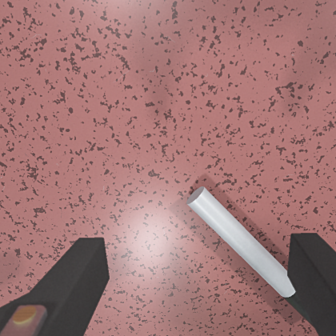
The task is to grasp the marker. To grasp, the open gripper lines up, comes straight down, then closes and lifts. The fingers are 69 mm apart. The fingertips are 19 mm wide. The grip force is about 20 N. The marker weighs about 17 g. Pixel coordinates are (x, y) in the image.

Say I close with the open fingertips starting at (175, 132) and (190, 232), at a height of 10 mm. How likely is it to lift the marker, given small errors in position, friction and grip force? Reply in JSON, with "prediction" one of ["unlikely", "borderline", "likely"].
{"prediction": "unlikely"}
